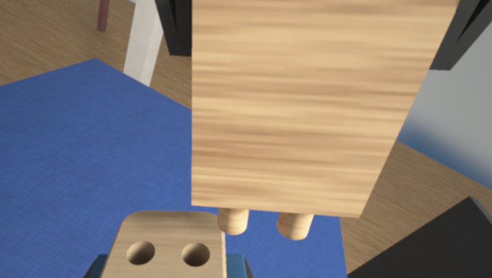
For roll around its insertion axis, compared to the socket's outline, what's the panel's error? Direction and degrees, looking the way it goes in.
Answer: Clockwise 3°
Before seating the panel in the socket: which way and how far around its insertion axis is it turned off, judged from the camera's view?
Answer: clockwise 3°
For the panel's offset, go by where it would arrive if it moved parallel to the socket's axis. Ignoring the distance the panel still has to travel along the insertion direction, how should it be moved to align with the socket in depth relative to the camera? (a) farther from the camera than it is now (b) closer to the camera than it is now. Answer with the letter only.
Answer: b
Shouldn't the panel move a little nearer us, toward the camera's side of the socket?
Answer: Yes
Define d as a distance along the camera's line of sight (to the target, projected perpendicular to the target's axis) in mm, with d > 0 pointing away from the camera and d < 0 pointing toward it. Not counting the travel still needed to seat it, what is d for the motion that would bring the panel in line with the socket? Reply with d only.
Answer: -2.3
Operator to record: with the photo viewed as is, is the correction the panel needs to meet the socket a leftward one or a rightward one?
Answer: Leftward
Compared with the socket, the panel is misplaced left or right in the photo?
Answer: Right
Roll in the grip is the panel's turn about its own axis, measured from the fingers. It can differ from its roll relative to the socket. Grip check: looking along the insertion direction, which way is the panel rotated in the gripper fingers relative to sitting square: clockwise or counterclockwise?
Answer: Counterclockwise
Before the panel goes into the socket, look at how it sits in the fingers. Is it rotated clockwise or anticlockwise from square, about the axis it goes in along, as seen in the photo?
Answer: It's rotated anticlockwise from square.
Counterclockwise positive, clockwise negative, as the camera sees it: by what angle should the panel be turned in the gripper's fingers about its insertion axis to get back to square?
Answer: -3°
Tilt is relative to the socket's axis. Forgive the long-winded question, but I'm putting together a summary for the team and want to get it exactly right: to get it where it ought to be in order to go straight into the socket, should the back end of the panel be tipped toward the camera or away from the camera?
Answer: Toward
